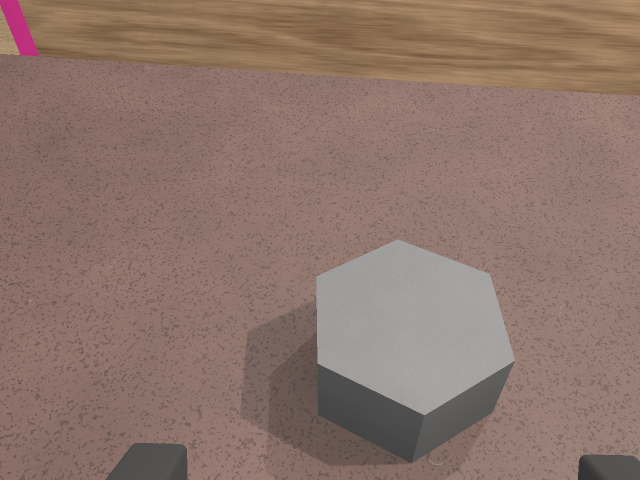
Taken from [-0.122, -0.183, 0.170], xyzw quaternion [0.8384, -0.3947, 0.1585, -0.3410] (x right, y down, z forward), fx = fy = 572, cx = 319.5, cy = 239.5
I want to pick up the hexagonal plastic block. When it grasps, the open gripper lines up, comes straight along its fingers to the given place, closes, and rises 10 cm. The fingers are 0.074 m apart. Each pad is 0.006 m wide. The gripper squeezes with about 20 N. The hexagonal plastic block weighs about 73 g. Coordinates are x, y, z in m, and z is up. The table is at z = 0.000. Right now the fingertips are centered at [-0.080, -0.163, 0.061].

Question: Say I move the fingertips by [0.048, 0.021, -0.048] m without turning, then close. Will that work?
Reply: Yes.

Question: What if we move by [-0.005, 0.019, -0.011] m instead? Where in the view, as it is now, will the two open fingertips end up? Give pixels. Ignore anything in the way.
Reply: [120, 451] and [465, 460]

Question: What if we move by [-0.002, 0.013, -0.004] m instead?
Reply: [141, 443] and [504, 452]

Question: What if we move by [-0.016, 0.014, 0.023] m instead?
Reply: [25, 426] and [494, 437]

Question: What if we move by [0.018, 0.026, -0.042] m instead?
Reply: [201, 420] and [465, 426]
